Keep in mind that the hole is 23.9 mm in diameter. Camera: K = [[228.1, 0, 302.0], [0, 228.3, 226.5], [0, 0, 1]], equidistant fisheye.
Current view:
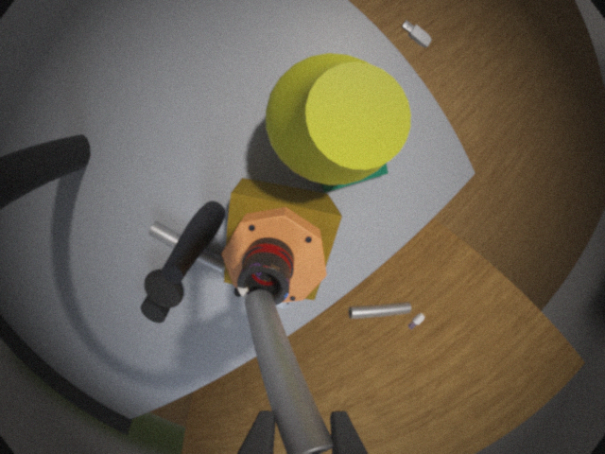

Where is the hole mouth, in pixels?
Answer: [262, 288]
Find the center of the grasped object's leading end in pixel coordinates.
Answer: [258, 301]
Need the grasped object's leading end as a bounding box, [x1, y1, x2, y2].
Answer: [244, 290, 272, 311]
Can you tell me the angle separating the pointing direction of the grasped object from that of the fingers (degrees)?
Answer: 20°
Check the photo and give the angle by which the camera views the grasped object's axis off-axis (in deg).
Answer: 42°
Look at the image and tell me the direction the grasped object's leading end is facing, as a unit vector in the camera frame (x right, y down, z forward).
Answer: [-0.33, -0.38, 0.86]
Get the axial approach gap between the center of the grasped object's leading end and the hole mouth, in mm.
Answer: 5.7 mm
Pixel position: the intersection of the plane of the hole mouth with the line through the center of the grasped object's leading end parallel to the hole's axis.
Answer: [260, 295]
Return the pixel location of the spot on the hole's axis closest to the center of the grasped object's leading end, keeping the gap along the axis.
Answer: [261, 293]
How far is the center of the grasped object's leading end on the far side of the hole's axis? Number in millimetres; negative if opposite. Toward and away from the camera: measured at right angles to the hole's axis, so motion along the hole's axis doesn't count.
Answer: 7.7
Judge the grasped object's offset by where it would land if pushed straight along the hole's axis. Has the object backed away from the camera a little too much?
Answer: Yes
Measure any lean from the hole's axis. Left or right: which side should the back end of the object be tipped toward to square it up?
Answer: Left
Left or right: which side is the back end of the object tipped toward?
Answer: Right
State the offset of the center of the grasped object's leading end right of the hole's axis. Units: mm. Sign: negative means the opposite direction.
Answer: -0.6
